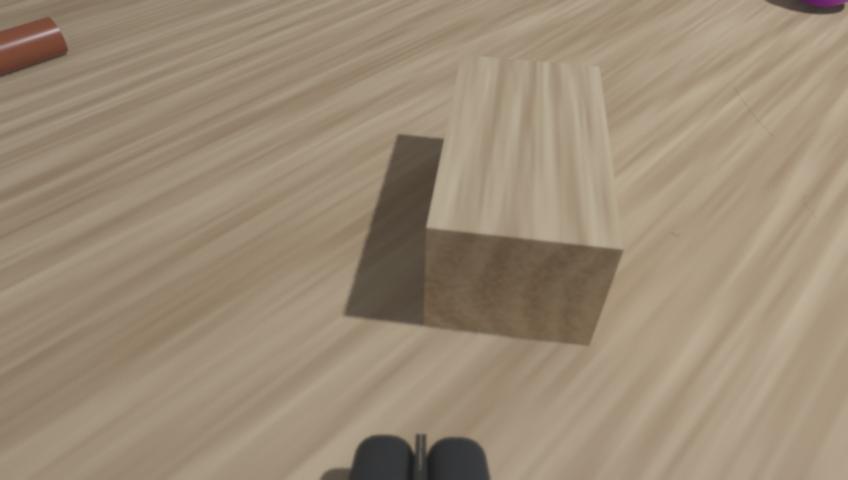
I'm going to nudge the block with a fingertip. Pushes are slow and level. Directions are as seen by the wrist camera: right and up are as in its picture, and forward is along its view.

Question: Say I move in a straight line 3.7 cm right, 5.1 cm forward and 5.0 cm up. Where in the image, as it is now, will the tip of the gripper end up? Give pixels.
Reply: [543, 231]

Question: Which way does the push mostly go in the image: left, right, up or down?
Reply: up

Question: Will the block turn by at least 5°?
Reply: Yes
